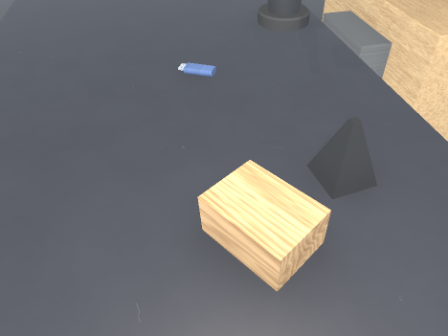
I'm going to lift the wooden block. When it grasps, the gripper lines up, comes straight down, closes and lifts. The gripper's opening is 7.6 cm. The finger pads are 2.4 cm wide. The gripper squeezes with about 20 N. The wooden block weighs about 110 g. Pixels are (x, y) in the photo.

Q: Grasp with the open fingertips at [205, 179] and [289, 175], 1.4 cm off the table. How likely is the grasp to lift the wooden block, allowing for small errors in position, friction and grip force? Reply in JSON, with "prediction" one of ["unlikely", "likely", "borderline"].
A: {"prediction": "unlikely"}
